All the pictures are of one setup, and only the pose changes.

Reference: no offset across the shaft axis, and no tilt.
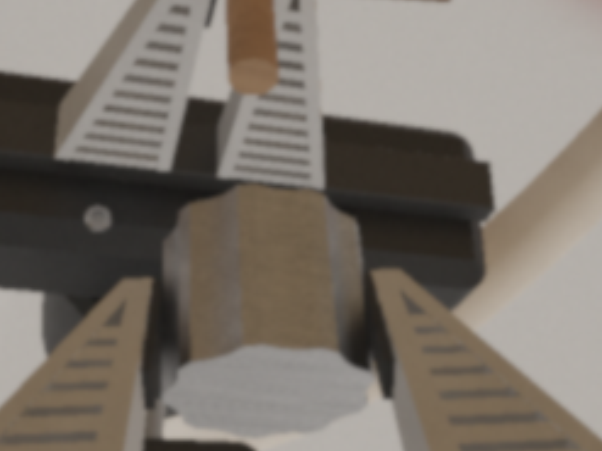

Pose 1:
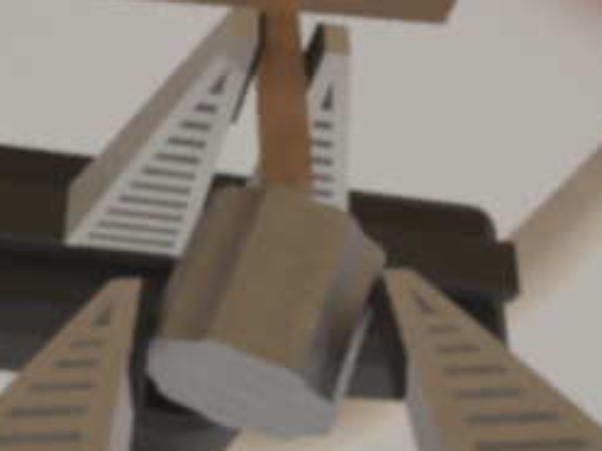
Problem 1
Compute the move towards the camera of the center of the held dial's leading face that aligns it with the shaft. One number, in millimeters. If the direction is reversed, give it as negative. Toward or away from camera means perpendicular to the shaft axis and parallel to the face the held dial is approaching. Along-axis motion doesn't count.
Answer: -1.6
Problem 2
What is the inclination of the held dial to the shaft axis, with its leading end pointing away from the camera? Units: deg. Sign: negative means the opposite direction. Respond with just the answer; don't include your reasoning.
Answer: -2

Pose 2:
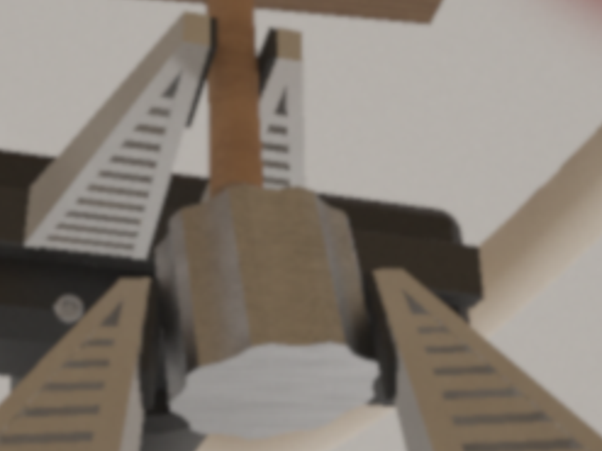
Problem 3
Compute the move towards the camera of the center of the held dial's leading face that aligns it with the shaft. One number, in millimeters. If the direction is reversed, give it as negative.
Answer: -1.6
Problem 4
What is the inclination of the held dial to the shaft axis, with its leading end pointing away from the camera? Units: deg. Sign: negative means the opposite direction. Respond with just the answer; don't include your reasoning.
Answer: 0

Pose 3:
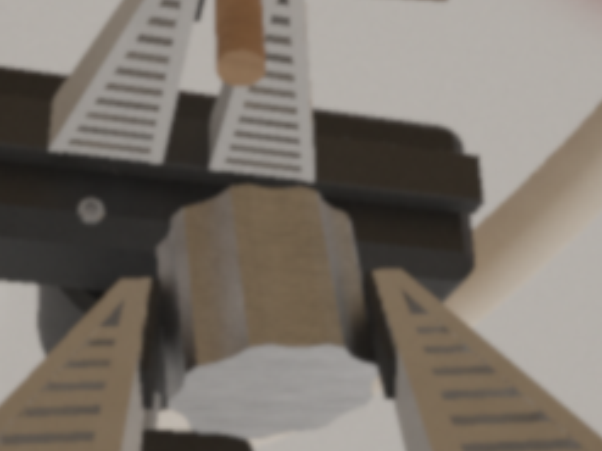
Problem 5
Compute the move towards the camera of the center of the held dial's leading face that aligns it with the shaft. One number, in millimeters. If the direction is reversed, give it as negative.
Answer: -1.3
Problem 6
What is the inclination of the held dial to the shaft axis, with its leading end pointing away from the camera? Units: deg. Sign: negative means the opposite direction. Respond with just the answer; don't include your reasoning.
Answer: 0

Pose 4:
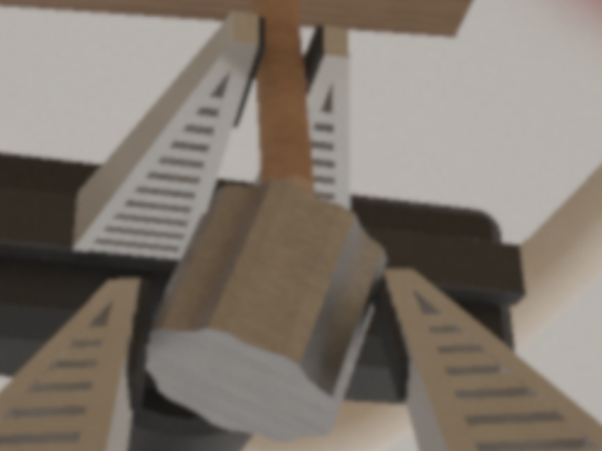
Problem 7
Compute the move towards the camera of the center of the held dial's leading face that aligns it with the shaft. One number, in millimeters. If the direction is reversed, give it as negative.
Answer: -2.6
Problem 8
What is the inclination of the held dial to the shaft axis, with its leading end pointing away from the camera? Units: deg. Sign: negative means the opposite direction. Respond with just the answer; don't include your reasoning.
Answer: 1

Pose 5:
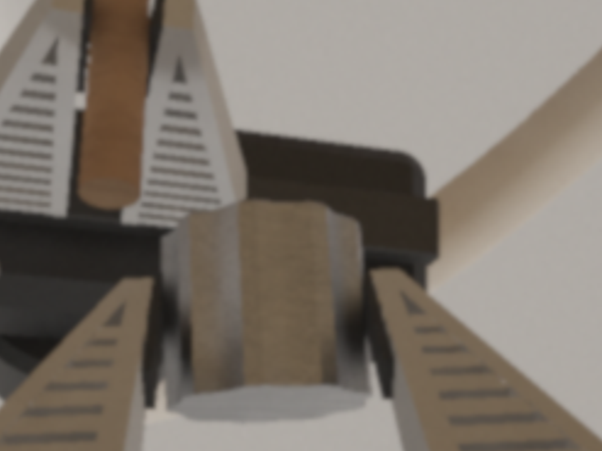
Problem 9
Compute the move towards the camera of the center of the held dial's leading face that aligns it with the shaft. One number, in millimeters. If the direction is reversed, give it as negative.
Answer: 5.9
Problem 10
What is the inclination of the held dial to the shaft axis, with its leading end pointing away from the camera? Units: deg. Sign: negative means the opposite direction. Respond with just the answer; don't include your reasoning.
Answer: -7

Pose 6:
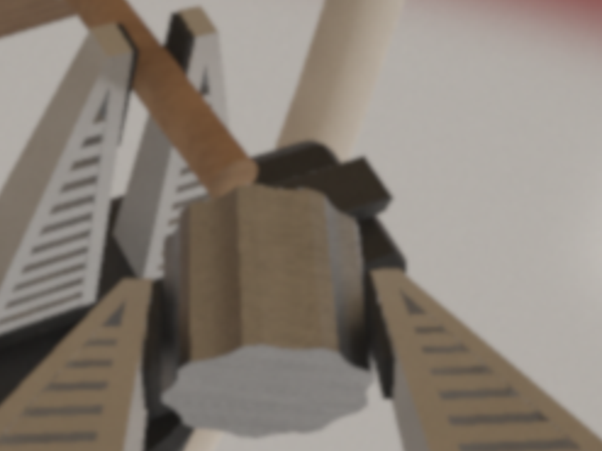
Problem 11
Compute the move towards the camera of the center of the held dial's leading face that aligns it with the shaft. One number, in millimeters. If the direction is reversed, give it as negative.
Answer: 0.3
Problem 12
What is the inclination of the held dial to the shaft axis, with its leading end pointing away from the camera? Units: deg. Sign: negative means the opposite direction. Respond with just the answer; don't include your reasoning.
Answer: 11

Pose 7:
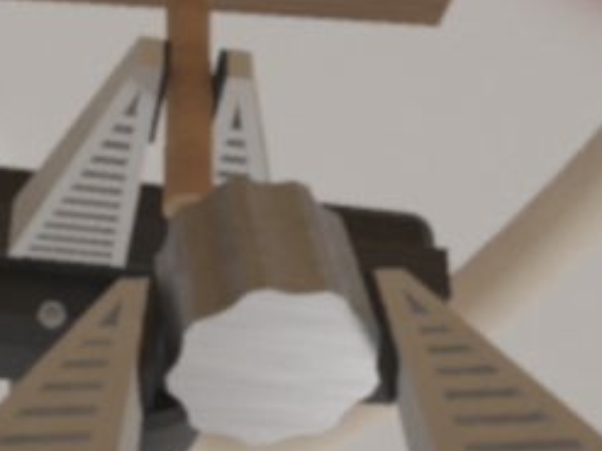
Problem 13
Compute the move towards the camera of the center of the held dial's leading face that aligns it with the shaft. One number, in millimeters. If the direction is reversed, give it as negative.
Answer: -7.9
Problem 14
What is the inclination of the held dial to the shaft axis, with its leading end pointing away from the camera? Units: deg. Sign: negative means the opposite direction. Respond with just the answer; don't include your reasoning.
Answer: 18
